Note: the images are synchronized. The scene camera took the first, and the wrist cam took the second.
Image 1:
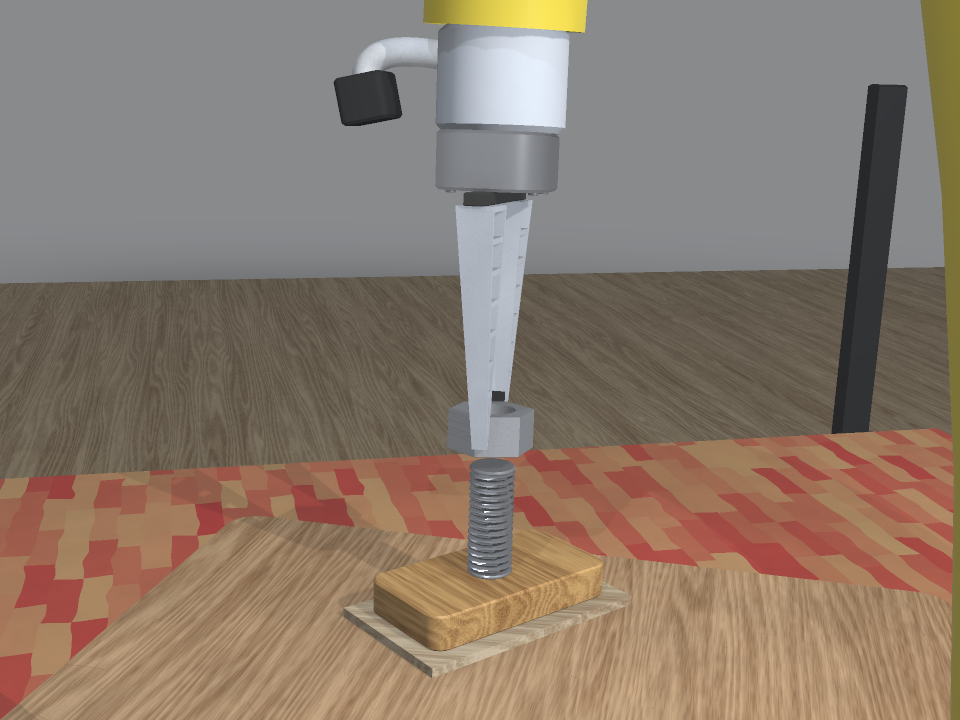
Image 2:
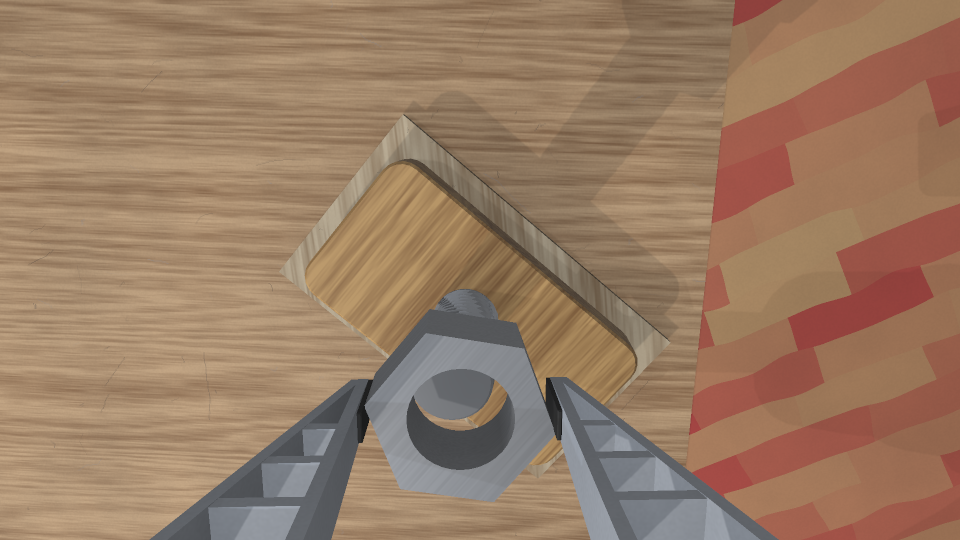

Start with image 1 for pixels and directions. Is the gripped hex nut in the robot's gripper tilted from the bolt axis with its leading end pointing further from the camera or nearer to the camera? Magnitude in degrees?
Nearer, 5°
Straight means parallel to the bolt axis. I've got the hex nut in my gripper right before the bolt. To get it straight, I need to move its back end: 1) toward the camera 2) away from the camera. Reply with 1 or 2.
1
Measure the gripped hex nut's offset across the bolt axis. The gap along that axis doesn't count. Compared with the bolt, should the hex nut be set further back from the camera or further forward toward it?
Further forward
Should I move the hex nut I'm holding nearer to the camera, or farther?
I should move it nearer.
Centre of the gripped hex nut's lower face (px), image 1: (490, 448)
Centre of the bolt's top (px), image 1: (492, 465)
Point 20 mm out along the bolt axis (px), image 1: (493, 427)
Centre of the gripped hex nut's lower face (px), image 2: (460, 386)
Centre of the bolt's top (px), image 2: (450, 381)
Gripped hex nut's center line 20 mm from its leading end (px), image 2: (460, 419)
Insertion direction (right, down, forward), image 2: [0.05, -0.22, 0.98]
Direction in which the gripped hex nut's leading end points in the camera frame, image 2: [-0.03, -0.21, 0.98]
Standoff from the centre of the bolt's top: 7.9 mm
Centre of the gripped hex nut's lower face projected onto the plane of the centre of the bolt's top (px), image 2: (462, 374)
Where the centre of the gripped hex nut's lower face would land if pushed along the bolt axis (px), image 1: (489, 462)
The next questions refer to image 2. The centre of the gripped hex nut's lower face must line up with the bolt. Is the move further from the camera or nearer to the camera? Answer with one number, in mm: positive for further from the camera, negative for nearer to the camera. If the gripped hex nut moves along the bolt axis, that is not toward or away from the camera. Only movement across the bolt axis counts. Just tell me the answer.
2.7
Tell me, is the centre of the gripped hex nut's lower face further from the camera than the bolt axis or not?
No
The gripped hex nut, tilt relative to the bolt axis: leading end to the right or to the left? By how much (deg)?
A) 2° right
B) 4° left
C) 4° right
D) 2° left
B
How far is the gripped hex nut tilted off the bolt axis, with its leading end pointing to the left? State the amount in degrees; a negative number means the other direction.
4
